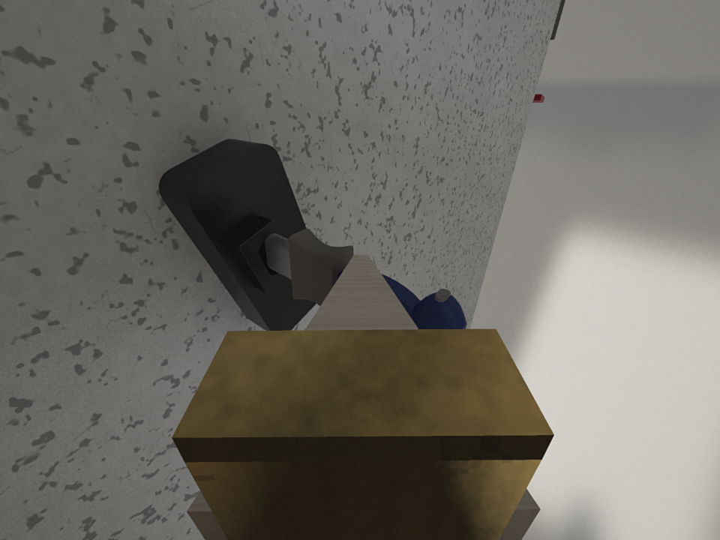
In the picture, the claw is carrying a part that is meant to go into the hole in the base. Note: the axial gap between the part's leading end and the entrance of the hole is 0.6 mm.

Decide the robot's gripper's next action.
Tilt the part's rear end 2 degrees to the near side, pivoting on its tip. Turn it 18 degrees counterclockwise, as seen from its rear end. Move the part 4 mm toward the bottom of the picture and 2 mm to the far side. Then push it straight in.
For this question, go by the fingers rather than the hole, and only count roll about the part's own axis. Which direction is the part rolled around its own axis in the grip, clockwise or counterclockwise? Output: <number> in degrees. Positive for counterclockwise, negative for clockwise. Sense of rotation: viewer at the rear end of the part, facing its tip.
-2
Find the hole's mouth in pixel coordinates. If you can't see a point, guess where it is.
(270, 258)
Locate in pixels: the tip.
(272, 251)
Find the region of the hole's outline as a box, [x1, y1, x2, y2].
[258, 241, 281, 275]
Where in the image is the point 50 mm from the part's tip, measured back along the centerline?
(356, 291)
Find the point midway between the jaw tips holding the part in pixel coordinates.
(361, 288)
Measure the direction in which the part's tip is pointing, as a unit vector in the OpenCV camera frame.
[-0.80, -0.35, 0.49]
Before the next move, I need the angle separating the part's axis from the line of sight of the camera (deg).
45 degrees
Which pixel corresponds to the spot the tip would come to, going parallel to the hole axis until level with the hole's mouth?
(271, 250)
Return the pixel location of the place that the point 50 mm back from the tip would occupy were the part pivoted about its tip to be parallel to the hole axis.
(355, 287)
